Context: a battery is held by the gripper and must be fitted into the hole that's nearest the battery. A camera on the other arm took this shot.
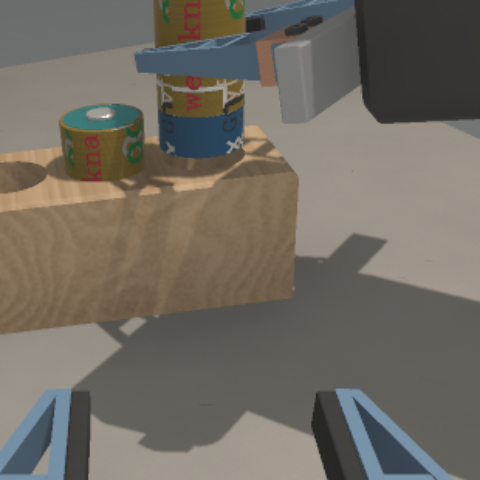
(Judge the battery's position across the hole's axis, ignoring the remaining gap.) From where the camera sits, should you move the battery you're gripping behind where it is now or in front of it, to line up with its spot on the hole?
Behind
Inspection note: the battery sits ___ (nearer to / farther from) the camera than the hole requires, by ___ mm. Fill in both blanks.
Nearer to, 6.1 mm
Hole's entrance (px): (203, 154)
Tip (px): (201, 143)
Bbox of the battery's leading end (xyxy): [159, 129, 243, 159]
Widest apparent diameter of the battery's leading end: 84 px
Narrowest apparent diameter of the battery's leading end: 30 px
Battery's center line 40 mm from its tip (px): (199, 5)
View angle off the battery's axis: 70.0°
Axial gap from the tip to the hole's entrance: 5.8 mm
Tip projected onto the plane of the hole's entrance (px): (201, 161)
